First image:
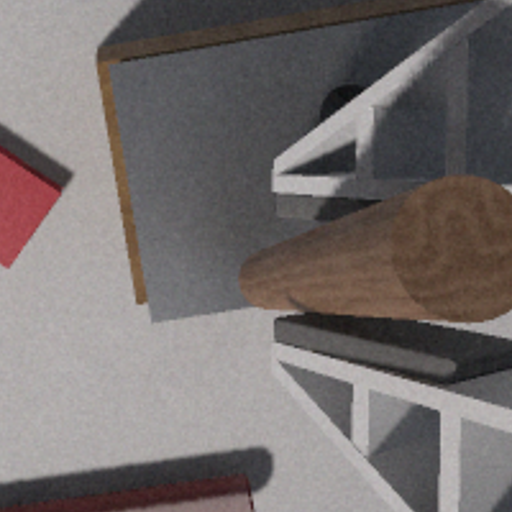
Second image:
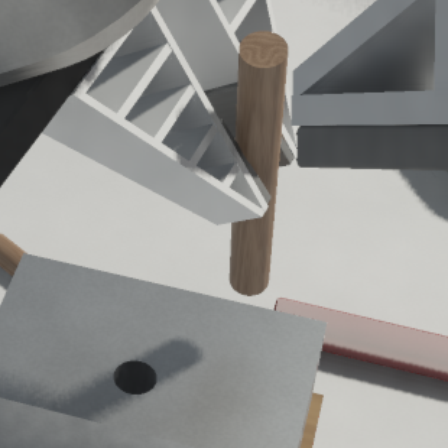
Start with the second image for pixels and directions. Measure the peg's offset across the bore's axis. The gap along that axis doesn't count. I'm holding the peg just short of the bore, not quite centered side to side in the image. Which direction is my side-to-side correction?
Leftward.

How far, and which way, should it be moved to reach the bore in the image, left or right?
20.6 mm left

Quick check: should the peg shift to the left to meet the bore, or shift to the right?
It should shift to the left.

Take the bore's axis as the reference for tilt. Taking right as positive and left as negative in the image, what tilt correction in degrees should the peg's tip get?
-3°

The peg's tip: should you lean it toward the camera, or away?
toward

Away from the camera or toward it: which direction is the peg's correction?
Toward the camera.
